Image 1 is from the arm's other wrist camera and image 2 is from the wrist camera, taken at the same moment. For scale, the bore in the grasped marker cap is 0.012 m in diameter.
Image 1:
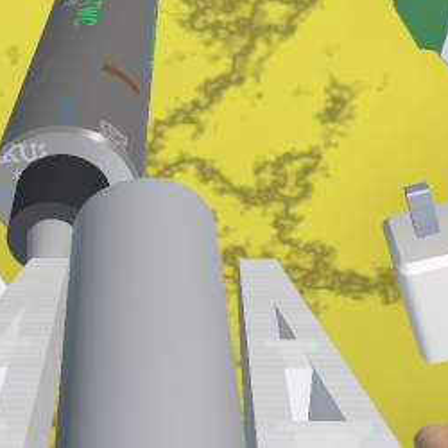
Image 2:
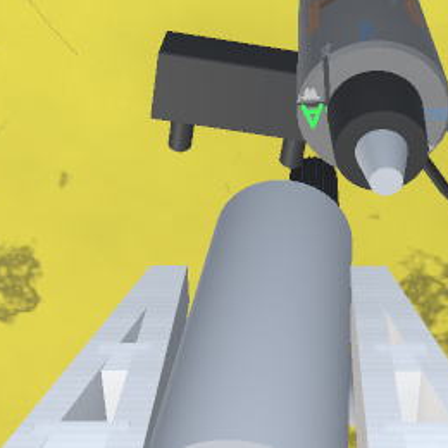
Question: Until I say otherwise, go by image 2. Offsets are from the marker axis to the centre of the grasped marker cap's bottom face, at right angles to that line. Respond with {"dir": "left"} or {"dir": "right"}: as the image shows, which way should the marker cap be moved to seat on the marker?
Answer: {"dir": "right"}
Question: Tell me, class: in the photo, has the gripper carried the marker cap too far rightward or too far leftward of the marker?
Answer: It has carried it too far leftward.
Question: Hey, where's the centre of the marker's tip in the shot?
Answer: (386,181)
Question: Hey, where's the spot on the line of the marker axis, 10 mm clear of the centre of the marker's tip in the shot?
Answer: (397,250)
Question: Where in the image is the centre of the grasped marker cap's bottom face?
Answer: (283,238)
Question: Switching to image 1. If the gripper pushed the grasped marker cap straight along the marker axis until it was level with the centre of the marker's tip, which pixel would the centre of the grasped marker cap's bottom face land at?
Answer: (145,225)
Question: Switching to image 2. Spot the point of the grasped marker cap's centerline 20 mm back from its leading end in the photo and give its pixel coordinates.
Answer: (258,397)
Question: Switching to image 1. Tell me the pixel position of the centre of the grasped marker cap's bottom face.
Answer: (144,231)
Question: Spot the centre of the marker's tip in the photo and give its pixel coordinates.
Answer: (45,275)
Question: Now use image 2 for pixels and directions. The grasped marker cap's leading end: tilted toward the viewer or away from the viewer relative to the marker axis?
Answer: Away
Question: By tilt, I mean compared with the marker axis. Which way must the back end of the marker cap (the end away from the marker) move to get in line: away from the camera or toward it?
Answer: Away from the camera
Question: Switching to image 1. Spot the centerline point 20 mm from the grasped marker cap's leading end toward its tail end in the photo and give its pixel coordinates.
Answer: (150,423)
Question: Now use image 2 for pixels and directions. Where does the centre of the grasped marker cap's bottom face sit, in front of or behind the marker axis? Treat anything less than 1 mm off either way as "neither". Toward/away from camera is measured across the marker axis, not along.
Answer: Behind
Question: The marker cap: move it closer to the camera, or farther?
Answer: Closer
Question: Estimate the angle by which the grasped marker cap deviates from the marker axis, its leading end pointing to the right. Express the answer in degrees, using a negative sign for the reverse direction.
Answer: 4
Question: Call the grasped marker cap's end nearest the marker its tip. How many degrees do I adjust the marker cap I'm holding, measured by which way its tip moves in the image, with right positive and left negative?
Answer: -4°
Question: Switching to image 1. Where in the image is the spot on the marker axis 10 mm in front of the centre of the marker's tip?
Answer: (26,355)
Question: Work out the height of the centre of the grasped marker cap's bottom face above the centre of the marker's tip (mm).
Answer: 0.8 mm
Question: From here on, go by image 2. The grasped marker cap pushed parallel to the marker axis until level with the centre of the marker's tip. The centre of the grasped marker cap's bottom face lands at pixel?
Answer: (283,232)
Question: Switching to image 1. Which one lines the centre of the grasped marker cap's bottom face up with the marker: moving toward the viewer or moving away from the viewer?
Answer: Away
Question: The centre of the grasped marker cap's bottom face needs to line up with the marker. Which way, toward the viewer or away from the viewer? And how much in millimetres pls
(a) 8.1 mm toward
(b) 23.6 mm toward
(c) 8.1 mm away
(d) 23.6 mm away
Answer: c
